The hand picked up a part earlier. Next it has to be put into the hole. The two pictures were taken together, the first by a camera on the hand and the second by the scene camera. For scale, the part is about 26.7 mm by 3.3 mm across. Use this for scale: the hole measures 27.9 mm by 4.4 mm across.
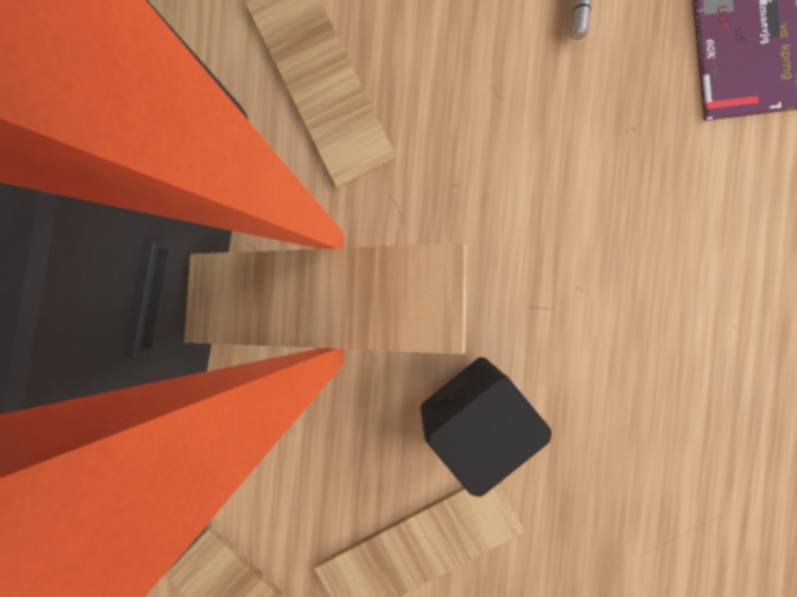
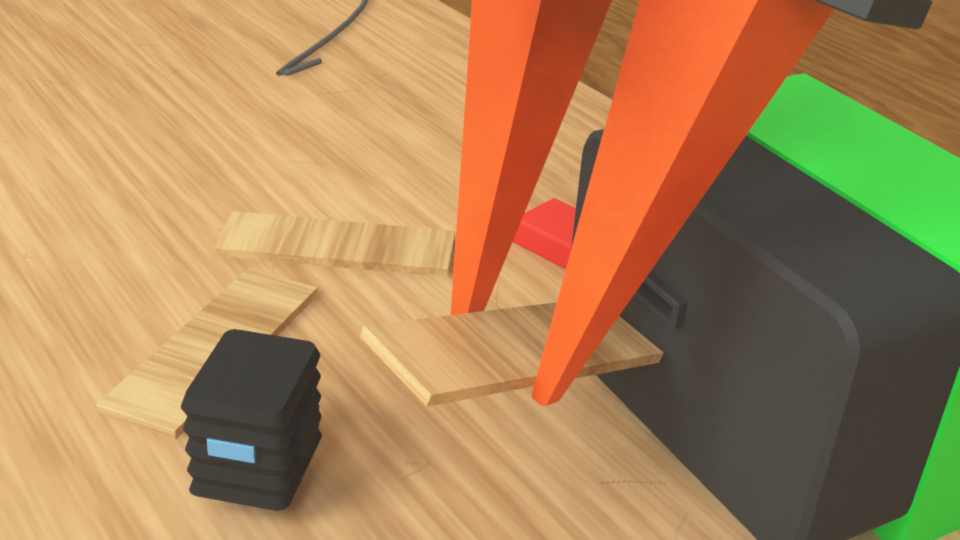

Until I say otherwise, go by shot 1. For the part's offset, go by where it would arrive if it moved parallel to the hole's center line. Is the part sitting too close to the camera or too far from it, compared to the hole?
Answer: Too far
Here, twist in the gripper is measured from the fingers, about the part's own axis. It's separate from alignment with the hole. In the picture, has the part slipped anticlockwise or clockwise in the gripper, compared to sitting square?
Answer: clockwise
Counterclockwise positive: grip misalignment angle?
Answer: -5°
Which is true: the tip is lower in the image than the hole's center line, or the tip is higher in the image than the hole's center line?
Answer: Higher
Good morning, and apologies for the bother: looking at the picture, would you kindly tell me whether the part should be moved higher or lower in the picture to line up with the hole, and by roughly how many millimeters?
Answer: Lower, by 2.3 mm
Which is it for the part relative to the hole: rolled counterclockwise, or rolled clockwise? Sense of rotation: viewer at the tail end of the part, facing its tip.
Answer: Clockwise
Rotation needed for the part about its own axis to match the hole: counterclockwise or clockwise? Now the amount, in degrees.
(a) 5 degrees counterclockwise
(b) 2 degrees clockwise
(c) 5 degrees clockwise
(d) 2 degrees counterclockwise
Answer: a
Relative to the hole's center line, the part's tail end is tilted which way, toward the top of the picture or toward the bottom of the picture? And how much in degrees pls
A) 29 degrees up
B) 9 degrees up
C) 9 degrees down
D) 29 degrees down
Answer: B
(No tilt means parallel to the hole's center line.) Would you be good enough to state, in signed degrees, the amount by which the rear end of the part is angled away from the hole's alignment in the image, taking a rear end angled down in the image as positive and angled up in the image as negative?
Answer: -9°
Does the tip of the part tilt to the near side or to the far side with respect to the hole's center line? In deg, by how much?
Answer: Far side, 18 degrees
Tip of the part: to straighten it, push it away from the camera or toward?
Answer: Toward
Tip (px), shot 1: (191, 298)
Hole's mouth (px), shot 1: (154, 299)
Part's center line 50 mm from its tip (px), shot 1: (340, 298)
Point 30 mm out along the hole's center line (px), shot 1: (262, 320)
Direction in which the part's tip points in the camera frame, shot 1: [-0.96, 0.00, 0.29]
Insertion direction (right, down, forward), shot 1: [-0.98, -0.19, 0.01]
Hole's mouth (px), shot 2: (641, 287)
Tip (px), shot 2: (627, 329)
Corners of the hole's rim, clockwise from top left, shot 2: (613, 255), (673, 307), (670, 321), (611, 268)
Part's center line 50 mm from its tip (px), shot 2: (497, 349)
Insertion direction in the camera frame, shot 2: [0.88, -0.21, 0.43]
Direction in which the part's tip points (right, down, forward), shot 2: [0.72, -0.07, 0.69]
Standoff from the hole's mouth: 2.8 mm
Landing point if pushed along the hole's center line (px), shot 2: (635, 326)
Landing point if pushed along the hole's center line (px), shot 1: (182, 296)
